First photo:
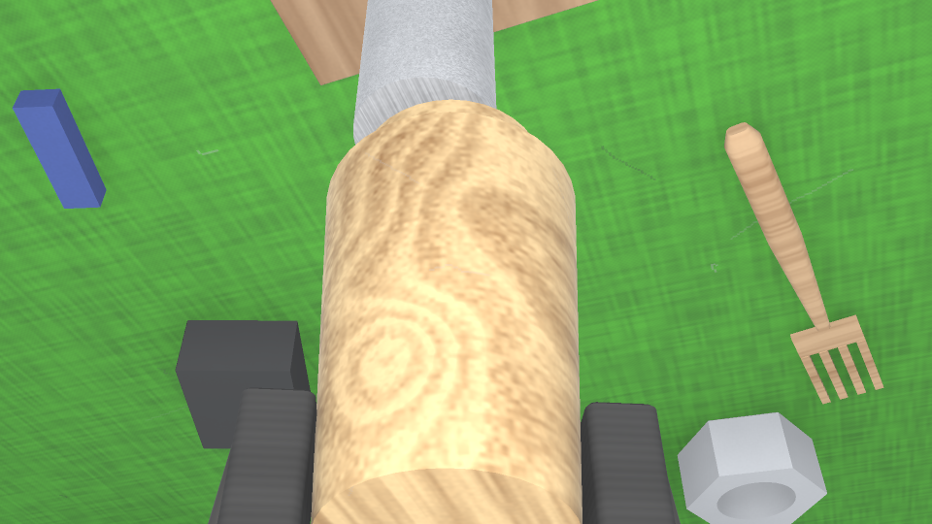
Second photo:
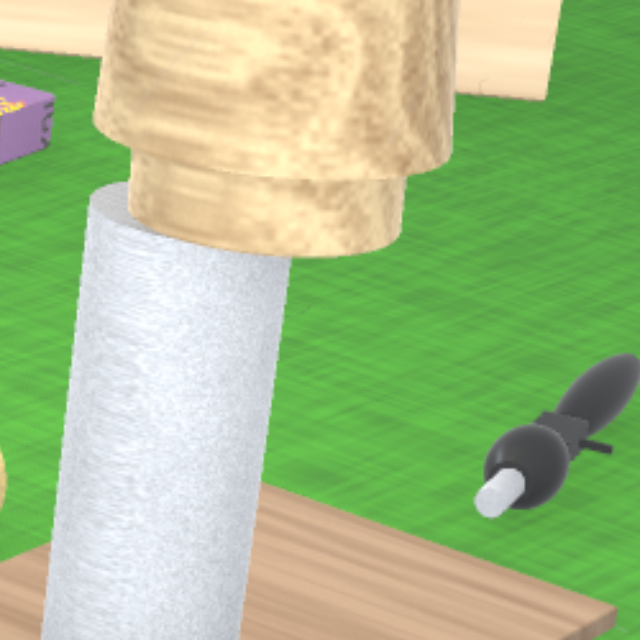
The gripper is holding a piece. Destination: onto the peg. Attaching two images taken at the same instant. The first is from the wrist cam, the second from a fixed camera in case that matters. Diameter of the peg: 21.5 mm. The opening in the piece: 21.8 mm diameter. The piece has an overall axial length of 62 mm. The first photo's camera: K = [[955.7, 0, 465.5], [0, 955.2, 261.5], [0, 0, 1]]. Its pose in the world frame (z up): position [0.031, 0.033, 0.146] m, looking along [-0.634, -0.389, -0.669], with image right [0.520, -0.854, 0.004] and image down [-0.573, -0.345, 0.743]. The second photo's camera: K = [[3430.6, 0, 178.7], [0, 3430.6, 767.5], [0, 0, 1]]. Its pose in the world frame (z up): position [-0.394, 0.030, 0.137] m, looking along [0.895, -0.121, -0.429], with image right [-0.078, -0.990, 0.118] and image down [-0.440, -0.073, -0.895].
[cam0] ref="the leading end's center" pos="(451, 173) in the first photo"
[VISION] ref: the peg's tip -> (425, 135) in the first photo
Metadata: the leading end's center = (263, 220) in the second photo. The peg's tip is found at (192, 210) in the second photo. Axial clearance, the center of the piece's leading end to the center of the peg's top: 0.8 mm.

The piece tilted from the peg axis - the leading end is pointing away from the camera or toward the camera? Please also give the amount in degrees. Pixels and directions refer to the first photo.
away, 3 deg
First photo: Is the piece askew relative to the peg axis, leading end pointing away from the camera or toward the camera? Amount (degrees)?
away, 3 deg
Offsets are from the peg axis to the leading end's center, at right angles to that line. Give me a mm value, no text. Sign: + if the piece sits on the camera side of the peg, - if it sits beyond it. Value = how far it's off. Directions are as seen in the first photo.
-6.8
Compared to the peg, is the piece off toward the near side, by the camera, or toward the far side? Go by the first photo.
Toward the far side, 6.8 mm.
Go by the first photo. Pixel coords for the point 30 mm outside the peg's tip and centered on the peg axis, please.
(419, 289)
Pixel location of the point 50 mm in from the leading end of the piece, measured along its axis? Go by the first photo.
(448, 449)
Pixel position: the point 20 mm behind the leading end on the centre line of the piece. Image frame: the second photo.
(283, 25)
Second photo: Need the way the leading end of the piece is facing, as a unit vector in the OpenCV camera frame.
[-0.09, 0.91, 0.40]
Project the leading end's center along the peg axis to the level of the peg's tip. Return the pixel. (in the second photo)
(262, 228)
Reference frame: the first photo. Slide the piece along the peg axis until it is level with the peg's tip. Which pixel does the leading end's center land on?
(451, 170)
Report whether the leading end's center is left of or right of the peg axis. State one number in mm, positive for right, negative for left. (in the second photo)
7.3
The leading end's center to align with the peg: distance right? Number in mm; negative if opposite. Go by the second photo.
-7.3
